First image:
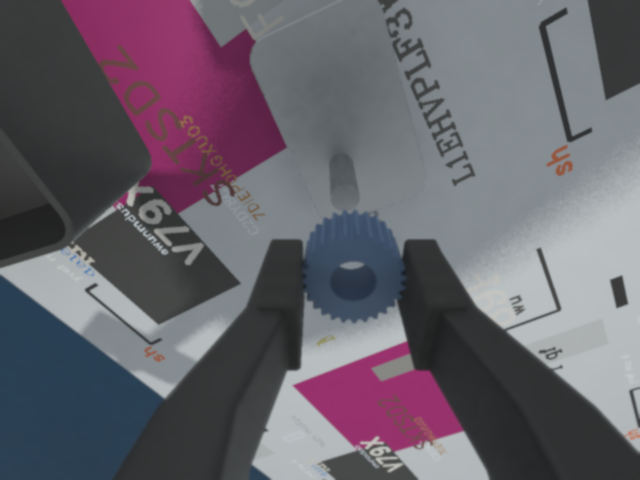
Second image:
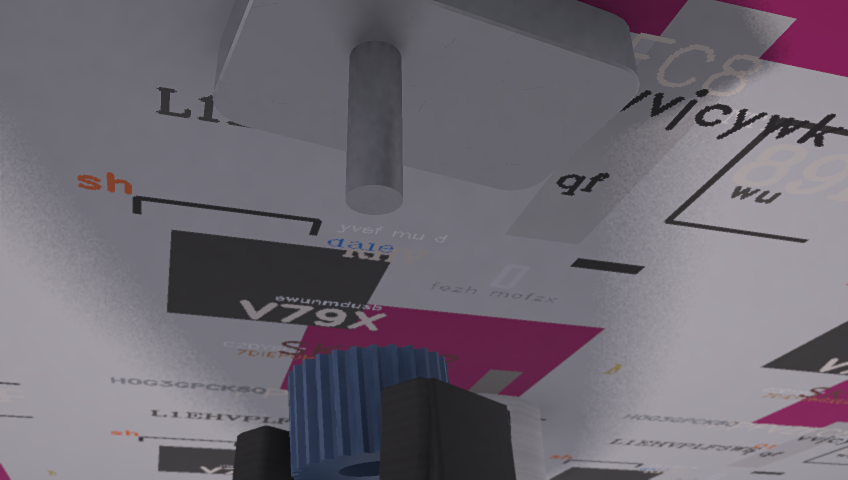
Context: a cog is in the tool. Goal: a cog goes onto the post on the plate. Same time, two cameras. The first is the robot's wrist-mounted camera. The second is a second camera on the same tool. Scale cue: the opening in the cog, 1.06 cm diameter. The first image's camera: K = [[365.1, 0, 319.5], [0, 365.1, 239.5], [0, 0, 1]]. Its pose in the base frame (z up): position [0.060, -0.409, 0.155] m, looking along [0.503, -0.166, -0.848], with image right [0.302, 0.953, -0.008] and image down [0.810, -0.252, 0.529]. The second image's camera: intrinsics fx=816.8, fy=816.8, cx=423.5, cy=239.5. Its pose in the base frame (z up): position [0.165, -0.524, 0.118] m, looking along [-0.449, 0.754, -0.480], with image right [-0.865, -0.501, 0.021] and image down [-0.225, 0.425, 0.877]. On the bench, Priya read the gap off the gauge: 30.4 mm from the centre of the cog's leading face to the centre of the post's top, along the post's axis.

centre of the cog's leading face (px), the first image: x=351, y=251
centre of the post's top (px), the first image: x=345, y=198
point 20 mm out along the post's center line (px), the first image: x=348, y=228
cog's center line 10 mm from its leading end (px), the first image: x=352, y=271
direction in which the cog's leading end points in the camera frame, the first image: [0.04, -0.45, 0.89]
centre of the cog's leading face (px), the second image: x=367, y=371
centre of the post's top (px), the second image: x=374, y=200
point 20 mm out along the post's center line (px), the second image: x=373, y=309
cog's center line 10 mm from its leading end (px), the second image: x=373, y=437
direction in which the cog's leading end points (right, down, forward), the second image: [-0.11, -0.89, 0.44]
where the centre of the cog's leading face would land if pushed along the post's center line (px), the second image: x=370, y=198
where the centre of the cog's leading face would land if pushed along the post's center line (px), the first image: x=345, y=200
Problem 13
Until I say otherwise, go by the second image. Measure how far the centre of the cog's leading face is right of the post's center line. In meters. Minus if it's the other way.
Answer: -0.0007
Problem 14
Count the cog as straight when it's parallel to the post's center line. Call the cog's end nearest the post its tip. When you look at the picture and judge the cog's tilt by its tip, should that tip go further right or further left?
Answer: The tip should go further right.
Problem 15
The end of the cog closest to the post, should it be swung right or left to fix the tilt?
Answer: It should be swung right.
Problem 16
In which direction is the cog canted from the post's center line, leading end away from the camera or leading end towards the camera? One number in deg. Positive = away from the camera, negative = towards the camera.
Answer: -2
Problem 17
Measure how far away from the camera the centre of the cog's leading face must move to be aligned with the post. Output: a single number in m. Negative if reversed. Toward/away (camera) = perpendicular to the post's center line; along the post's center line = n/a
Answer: 0.0006
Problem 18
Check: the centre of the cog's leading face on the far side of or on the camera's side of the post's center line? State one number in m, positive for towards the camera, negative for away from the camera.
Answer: 0.0006
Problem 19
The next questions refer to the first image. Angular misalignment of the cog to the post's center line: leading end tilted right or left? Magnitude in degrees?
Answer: right, 1°
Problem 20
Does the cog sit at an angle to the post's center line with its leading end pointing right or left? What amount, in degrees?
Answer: right, 1°
